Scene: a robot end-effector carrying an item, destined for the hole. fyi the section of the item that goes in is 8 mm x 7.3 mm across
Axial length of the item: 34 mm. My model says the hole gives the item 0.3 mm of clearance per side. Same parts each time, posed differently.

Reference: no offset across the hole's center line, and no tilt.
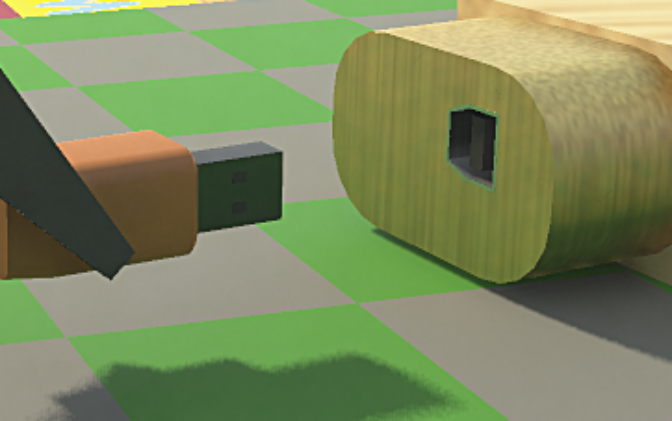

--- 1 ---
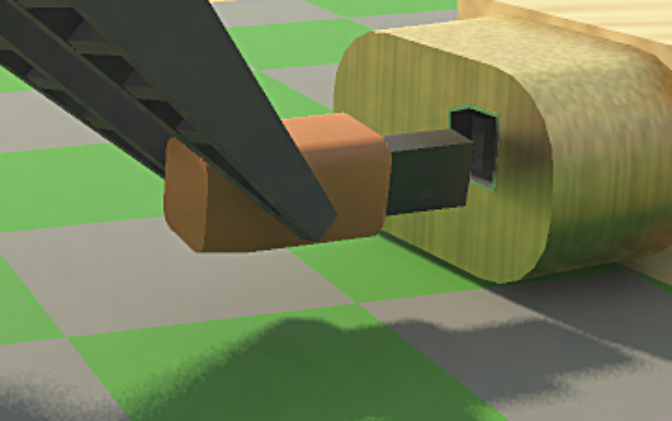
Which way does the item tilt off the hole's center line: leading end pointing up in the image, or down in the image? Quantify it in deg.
down, 2 degrees
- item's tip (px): (453, 162)
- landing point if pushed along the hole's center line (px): (480, 158)

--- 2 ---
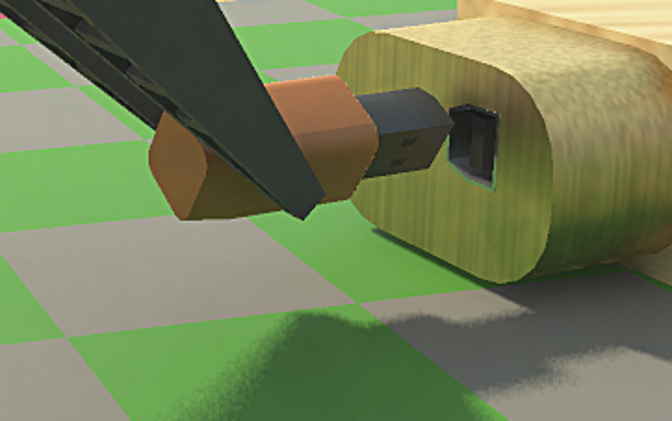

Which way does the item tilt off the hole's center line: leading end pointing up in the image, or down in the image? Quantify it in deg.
0 degrees
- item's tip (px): (427, 124)
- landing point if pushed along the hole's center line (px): (447, 121)

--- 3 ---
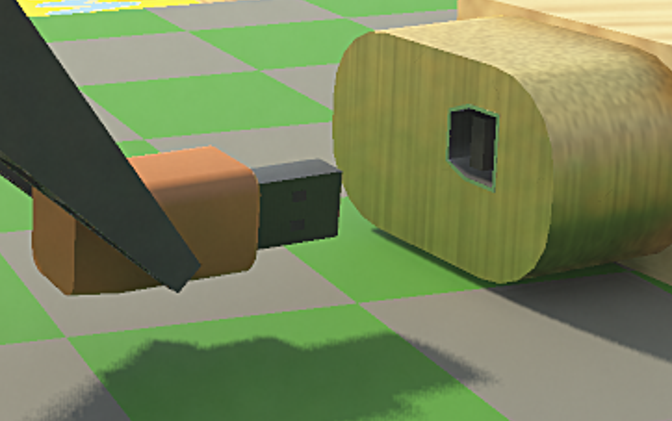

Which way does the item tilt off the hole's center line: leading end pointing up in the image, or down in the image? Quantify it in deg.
0 degrees
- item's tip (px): (322, 192)
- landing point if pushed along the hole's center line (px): (470, 168)
